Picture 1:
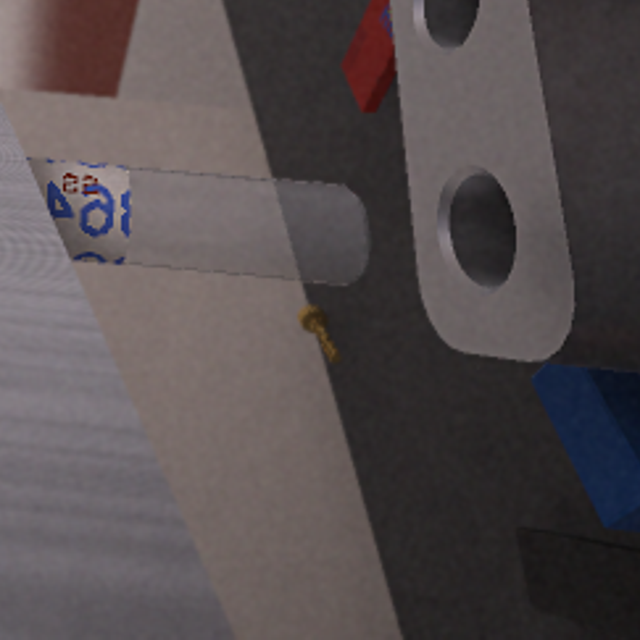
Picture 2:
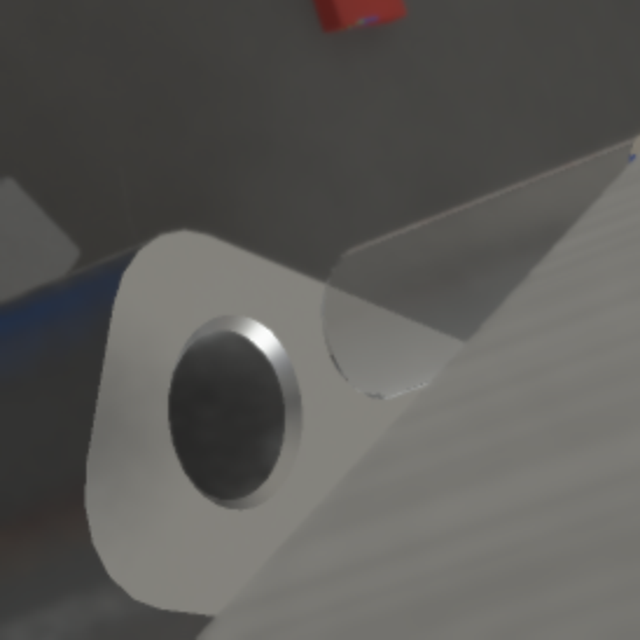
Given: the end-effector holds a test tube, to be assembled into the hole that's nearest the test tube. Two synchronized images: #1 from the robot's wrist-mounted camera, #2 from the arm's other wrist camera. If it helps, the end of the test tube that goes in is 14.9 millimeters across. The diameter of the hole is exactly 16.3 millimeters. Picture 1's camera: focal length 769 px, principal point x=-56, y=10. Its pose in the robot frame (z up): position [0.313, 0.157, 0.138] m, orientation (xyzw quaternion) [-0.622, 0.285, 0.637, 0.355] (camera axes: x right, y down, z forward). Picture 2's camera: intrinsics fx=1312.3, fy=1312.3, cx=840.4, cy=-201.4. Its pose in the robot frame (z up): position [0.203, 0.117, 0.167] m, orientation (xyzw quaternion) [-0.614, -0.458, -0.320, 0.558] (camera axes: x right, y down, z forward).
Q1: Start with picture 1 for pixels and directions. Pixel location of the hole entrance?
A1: x=473, y=229
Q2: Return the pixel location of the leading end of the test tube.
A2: x=348, y=234
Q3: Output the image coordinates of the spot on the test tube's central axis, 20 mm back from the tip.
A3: x=214, y=222
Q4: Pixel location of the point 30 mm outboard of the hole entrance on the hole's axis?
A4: x=267, y=209
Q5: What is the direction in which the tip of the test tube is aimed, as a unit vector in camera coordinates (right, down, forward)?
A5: [1.00, 0.08, -0.06]
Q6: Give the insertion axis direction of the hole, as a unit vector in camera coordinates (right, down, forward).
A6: [0.99, 0.08, -0.06]
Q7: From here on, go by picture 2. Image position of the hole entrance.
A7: x=239, y=409
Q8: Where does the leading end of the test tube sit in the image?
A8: x=367, y=323
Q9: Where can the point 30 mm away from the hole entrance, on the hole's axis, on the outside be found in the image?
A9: x=491, y=313
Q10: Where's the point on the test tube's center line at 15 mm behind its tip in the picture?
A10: x=495, y=275
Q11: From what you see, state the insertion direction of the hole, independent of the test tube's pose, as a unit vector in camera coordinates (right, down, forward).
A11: [-0.90, 0.39, 0.17]
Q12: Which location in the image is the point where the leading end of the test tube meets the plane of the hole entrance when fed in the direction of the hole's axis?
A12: x=225, y=378
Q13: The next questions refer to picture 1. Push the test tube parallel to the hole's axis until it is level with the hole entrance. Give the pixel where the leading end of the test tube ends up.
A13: x=464, y=245
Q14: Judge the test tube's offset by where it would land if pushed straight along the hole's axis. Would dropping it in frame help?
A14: No
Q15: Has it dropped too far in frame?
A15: Yes
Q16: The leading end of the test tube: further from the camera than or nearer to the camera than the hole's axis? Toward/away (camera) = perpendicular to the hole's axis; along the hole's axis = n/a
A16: Further
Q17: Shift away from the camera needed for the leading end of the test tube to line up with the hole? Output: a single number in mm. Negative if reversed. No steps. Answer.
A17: -2.3
